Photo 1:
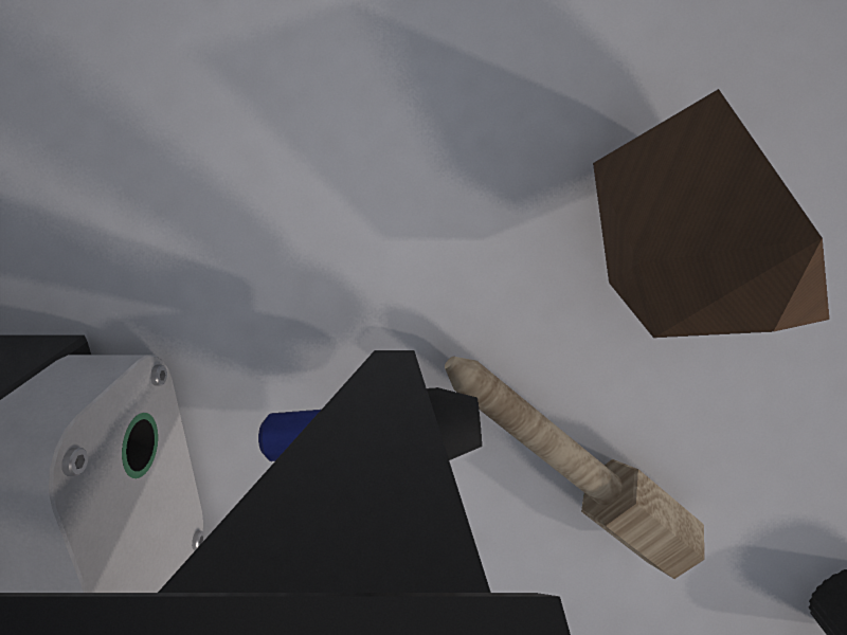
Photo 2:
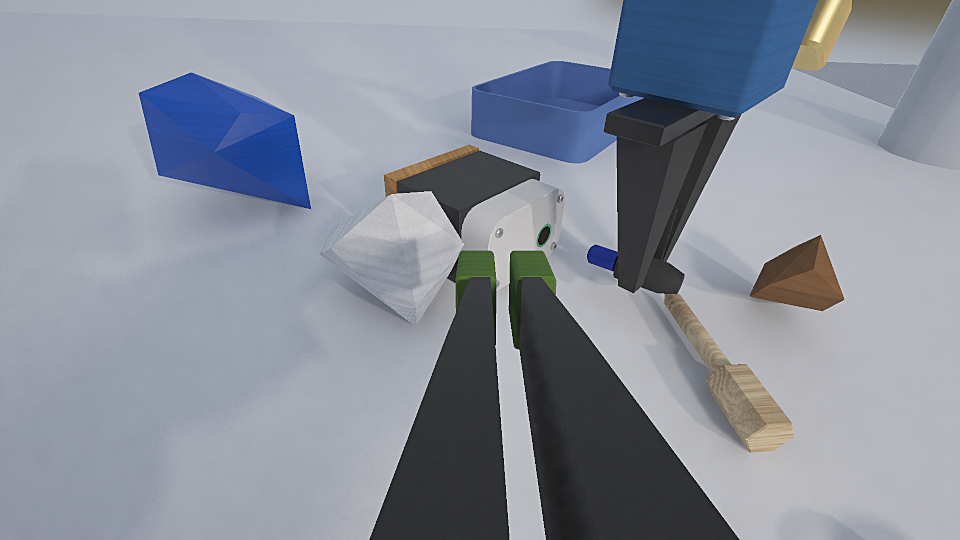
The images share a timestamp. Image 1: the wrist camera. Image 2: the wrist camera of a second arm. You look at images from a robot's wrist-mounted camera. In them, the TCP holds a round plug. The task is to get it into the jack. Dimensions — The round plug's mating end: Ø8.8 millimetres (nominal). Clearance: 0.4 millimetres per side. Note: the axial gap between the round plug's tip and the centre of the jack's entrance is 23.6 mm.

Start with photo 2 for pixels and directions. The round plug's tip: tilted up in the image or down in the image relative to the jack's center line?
Down
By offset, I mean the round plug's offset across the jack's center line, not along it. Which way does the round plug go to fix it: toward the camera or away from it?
Toward the camera, 1.4 mm.
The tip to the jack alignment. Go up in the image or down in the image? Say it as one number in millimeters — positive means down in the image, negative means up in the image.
1.3
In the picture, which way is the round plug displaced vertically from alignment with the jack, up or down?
Up
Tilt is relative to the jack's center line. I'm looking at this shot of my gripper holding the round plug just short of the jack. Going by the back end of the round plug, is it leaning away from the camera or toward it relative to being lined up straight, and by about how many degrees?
Away from the camera, 4°
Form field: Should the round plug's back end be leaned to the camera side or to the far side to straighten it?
The back end should be leaned 4° to the camera side.
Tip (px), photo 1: [265, 437]
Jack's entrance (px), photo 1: [140, 445]
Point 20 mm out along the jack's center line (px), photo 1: [247, 445]
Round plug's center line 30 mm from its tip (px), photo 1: [426, 425]
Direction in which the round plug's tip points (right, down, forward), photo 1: [-0.99, 0.09, 0.07]
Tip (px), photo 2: [589, 252]
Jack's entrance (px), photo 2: [544, 235]
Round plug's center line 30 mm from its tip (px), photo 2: [656, 276]
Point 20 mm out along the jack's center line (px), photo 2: [580, 251]
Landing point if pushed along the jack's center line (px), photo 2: [546, 233]
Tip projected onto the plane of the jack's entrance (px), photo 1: [137, 437]
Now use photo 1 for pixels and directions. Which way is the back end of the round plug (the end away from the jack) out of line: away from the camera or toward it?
Toward it
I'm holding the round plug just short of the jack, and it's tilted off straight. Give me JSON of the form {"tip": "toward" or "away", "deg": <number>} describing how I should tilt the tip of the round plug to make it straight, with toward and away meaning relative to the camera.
{"tip": "toward", "deg": 5}
